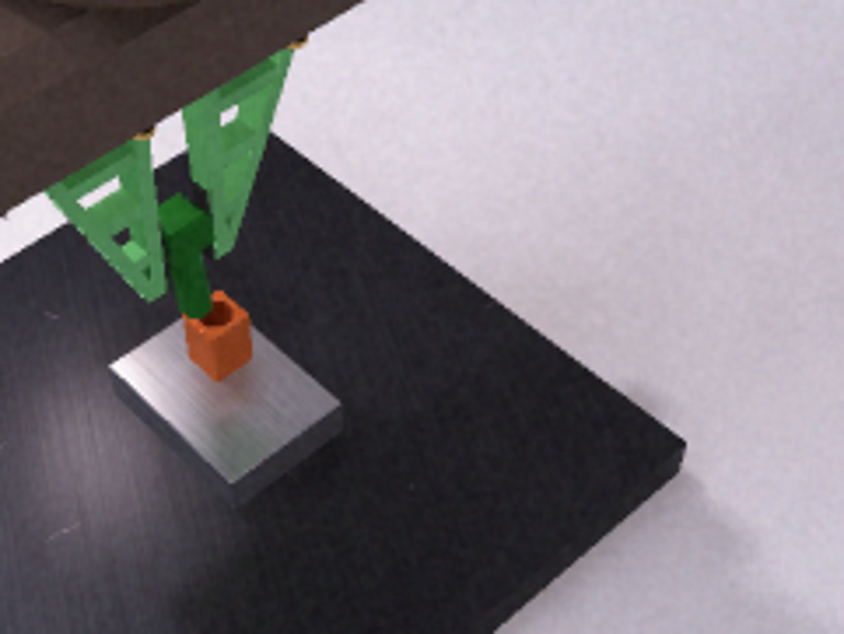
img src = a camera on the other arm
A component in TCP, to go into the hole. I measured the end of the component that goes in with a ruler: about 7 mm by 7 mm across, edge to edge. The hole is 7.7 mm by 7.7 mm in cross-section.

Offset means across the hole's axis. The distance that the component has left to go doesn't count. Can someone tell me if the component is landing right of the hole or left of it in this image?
It's landing left of it.

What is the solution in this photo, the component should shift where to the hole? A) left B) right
B

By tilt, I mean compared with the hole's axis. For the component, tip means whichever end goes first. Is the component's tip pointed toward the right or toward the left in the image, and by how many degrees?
Toward the right, 4°

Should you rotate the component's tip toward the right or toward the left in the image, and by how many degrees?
Toward the left, 4°

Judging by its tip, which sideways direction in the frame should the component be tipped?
Left
